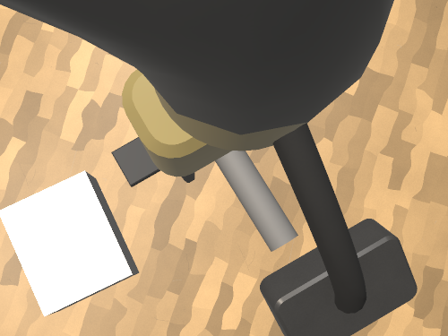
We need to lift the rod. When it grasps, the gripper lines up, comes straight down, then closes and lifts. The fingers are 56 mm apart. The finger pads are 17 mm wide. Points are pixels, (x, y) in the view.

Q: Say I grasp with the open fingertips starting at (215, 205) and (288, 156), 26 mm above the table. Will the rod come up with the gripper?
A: No
